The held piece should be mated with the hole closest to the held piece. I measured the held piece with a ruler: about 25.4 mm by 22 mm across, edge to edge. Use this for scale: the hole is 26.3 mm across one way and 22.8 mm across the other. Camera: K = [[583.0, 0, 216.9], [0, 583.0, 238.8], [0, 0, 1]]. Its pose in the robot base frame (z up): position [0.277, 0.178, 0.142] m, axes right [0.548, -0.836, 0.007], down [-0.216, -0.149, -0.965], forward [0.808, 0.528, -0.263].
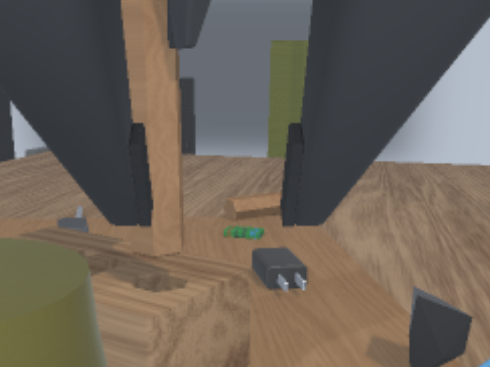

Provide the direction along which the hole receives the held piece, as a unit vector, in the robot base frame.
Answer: [0.00, 0.00, -1.00]
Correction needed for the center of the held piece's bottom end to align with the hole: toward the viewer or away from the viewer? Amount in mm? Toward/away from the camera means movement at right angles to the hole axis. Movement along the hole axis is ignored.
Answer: Can't tell exactly from this view: somewhere between 9 mm toward and 3 mm away. A closer look or another angle would help.
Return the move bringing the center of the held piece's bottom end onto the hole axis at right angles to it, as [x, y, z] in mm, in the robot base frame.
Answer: [0.3, -0.2, 0.0]
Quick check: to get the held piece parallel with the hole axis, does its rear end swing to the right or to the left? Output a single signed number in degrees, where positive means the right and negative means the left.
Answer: 1
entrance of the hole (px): (160, 281)
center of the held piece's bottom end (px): (158, 249)
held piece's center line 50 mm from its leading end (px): (153, 137)
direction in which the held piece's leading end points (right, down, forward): [0.01, 0.96, 0.29]
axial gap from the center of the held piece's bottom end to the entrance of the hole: 15 mm
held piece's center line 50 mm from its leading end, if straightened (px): (156, 137)
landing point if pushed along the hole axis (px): (159, 281)
